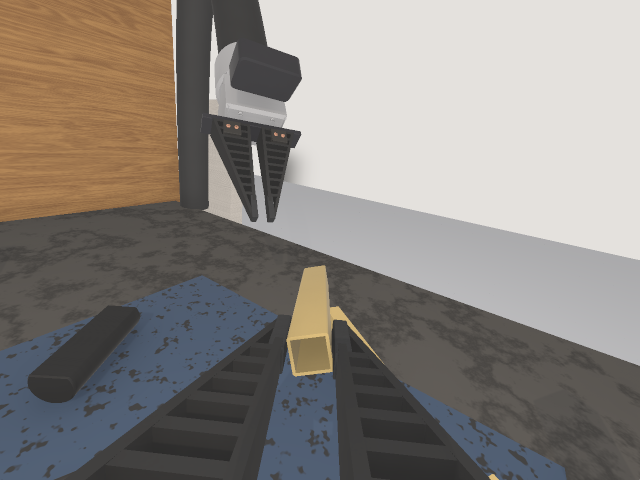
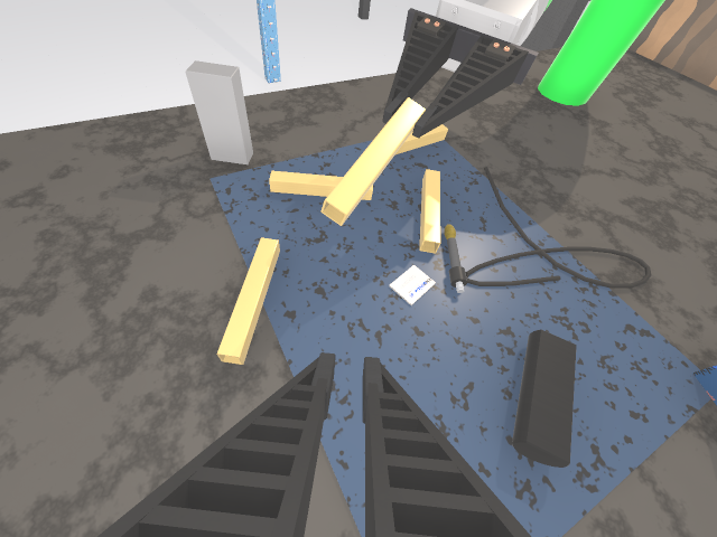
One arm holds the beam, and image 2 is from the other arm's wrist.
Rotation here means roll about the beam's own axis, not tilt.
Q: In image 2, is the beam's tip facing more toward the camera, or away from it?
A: Toward

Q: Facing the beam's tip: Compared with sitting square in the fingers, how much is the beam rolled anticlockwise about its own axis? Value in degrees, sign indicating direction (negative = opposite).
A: -14
